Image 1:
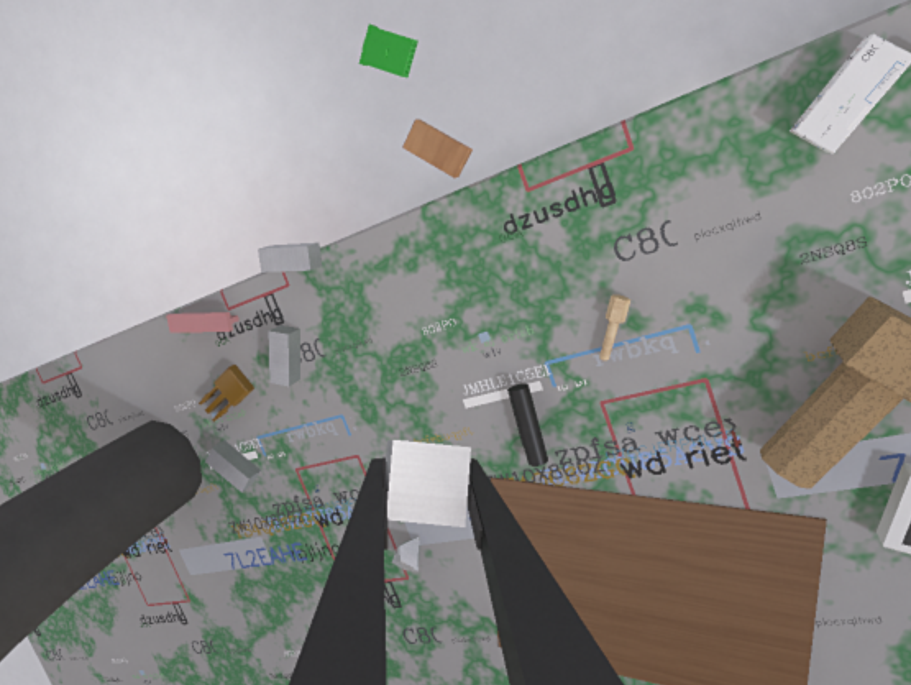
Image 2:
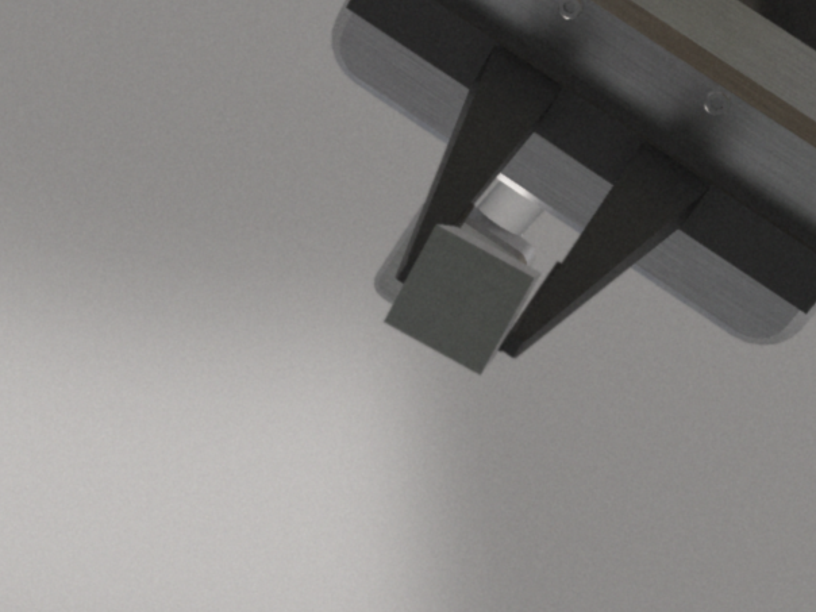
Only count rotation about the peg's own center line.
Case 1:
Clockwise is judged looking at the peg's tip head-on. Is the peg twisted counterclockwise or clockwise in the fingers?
Counterclockwise
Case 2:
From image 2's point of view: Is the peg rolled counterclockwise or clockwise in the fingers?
Counterclockwise
